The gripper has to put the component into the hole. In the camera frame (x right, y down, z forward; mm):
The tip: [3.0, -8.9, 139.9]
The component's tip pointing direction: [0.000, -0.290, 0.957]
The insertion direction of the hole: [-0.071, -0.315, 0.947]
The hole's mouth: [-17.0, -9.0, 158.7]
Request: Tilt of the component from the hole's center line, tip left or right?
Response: right

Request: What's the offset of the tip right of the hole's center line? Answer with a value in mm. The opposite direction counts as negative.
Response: 18.7

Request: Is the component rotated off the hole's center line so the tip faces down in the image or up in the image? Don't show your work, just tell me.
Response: down

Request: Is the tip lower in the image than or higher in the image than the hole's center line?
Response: higher
